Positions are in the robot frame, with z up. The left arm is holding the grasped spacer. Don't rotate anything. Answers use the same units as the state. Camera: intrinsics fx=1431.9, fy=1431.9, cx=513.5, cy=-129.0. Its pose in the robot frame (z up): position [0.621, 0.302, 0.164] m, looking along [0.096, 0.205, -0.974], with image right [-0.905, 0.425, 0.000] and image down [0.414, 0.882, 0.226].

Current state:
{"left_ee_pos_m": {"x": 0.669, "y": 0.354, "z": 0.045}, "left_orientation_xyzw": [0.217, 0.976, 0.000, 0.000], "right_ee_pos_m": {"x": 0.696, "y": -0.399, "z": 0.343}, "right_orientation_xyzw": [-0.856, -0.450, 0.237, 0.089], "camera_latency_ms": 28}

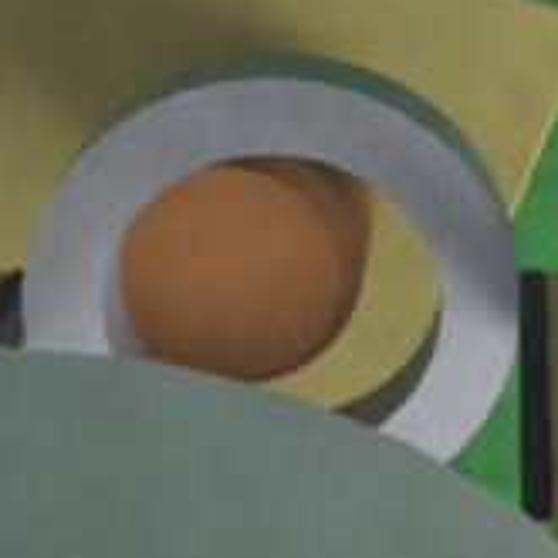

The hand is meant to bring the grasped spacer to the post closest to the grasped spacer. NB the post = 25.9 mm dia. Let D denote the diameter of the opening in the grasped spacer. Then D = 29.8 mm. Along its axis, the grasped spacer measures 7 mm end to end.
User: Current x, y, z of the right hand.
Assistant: {"x": 0.696, "y": -0.399, "z": 0.343}

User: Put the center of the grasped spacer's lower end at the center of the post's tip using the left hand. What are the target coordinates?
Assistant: {"x": 0.675, "y": 0.352, "z": 0.044}

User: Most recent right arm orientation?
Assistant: [-0.856, -0.450, 0.237, 0.089]
